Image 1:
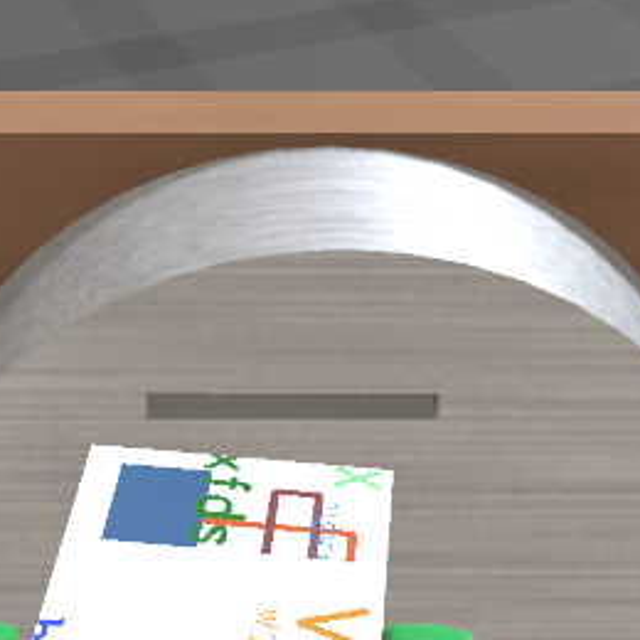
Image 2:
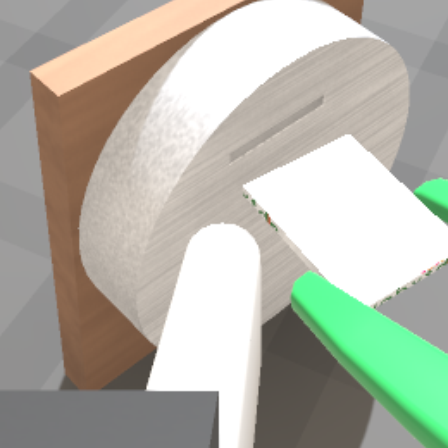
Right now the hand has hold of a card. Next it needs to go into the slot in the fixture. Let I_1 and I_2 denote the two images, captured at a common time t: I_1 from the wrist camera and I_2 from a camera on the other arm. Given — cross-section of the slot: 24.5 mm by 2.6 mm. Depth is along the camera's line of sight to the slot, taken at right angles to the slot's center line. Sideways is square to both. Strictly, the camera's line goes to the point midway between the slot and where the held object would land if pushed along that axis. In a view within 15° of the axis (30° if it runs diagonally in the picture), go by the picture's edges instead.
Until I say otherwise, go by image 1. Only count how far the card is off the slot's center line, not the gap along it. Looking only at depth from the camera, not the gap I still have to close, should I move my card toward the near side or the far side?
Toward the far side.
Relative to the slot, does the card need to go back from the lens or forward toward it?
Back from the lens, 1.4 mm.
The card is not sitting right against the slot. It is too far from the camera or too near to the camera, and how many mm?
Too near to the camera, by 1.4 mm.
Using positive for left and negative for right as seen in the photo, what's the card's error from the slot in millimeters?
+4.5 mm
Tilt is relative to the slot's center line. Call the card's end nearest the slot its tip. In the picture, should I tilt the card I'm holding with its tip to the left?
Yes
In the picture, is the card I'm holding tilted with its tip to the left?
No
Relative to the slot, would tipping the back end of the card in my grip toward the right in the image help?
Yes
